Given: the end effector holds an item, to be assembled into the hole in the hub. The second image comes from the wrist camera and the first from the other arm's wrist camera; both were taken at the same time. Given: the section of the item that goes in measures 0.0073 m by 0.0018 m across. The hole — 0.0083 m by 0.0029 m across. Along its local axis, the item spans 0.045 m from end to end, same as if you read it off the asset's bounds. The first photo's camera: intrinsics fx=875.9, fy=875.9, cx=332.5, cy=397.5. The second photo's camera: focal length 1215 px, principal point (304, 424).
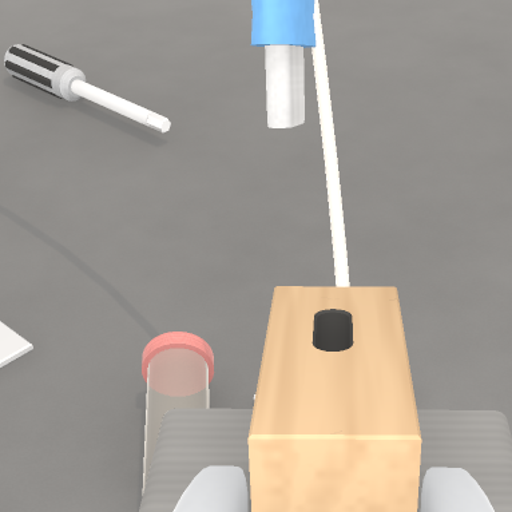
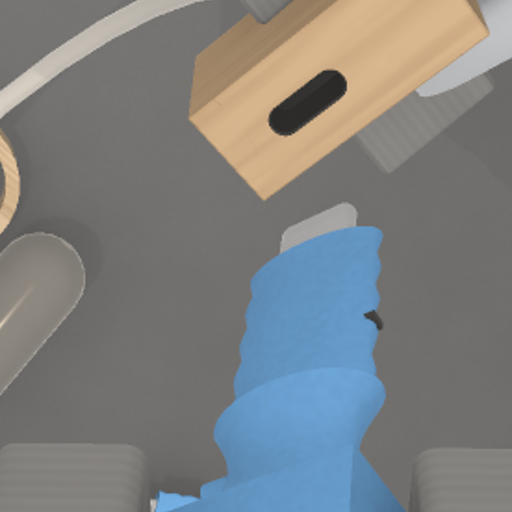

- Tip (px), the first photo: (286, 125)
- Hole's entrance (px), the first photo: (333, 329)
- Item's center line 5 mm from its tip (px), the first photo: (285, 55)
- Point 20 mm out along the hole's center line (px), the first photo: (334, 76)
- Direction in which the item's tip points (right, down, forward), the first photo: [0.01, 0.94, 0.35]
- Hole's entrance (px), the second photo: (307, 103)
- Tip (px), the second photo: (319, 223)
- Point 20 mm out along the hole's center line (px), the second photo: (313, 202)
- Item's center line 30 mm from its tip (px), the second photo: (291, 467)
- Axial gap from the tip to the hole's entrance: 16.1 mm
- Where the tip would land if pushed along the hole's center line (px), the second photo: (313, 142)
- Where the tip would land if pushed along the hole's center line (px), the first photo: (290, 319)
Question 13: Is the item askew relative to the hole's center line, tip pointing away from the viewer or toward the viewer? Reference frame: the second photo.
Toward
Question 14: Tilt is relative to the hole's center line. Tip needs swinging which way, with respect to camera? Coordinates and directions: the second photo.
Away from the camera.
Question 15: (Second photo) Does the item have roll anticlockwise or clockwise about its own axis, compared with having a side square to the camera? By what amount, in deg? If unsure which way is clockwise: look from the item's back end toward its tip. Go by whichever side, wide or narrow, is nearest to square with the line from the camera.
Anticlockwise, 36°
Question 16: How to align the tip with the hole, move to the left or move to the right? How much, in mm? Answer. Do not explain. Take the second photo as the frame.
Left, 0.4 mm
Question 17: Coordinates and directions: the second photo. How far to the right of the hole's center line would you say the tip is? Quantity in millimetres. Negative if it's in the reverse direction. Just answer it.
0.4
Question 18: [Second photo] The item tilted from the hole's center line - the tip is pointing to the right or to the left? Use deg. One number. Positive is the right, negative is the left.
6
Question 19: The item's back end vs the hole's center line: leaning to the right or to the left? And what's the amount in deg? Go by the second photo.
Left, 6°
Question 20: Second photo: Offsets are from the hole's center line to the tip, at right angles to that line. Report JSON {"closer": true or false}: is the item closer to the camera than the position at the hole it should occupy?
{"closer": false}
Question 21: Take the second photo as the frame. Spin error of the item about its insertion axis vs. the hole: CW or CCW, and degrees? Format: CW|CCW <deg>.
CW 8
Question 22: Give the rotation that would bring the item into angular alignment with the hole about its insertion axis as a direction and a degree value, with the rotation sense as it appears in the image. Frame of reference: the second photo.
anticlockwise 8 deg
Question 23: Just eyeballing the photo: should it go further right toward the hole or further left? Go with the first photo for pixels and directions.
It should go further right.
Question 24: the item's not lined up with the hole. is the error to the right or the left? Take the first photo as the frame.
to the left
